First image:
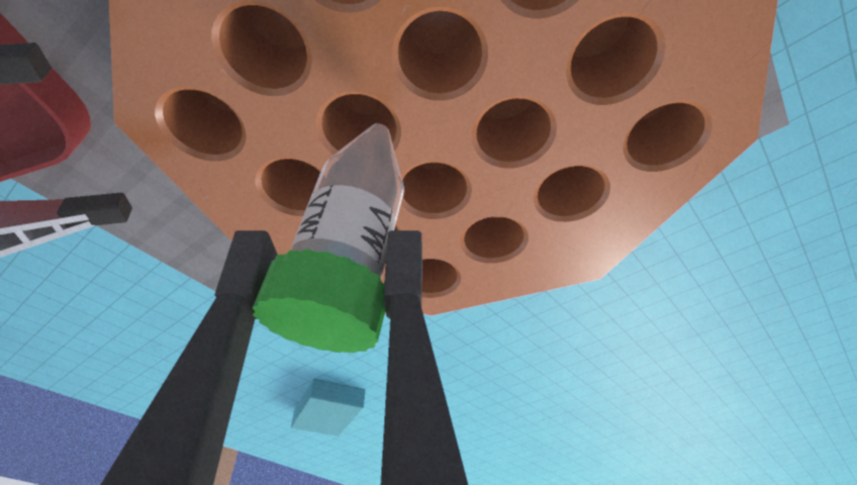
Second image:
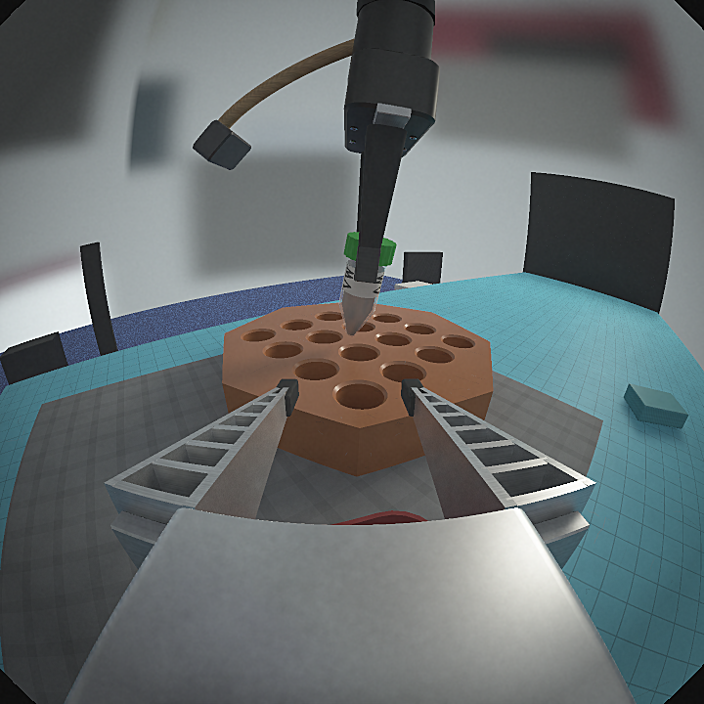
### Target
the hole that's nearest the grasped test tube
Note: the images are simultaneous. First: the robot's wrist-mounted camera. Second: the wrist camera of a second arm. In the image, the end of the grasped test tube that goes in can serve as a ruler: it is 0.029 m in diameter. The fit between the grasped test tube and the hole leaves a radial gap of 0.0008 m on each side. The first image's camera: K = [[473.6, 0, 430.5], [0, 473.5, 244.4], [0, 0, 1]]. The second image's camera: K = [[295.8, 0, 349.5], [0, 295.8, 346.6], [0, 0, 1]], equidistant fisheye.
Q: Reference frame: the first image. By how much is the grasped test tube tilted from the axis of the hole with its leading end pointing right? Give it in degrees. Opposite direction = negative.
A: 7
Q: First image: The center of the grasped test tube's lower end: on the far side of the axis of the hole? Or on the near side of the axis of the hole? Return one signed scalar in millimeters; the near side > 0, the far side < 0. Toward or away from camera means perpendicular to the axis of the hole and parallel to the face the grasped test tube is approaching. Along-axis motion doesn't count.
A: 9.2
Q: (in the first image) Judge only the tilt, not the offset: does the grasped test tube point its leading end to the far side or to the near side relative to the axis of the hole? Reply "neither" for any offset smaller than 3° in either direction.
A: Near side
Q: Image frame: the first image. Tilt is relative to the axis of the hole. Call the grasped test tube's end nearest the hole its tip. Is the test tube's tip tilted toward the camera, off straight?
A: Yes.
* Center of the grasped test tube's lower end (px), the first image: [379, 131]
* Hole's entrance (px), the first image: [358, 130]
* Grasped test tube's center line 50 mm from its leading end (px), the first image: [345, 238]
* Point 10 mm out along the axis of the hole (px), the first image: [356, 145]
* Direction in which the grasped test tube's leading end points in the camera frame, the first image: [0.16, -0.82, 0.55]
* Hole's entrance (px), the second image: [359, 351]
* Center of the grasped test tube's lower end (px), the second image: [350, 334]
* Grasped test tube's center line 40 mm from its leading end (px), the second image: [360, 290]
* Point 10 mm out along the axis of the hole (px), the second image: [359, 340]
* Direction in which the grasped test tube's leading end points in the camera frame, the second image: [-0.19, 0.82, 0.53]
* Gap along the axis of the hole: 11.3 mm
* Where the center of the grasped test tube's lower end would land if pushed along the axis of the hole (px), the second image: [350, 346]
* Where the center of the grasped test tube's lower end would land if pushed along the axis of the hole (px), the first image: [381, 114]
